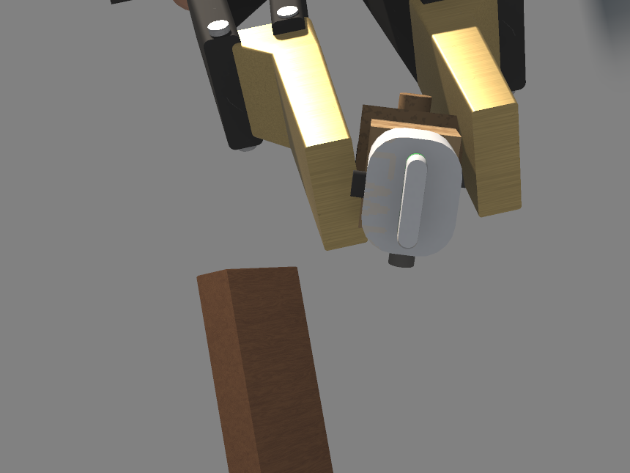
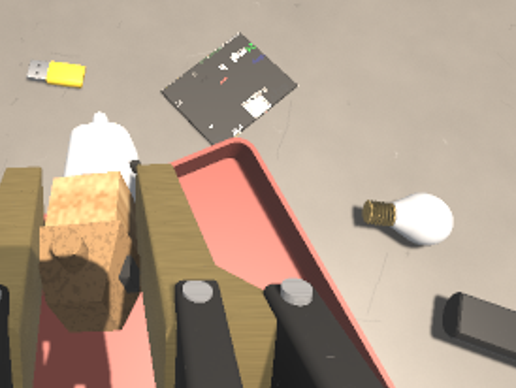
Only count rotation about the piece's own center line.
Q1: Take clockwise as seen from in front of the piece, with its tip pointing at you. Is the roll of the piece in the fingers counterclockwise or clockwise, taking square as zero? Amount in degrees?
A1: Clockwise, 18.1°
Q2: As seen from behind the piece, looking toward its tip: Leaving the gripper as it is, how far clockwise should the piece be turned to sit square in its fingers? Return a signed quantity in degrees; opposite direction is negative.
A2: 18.1
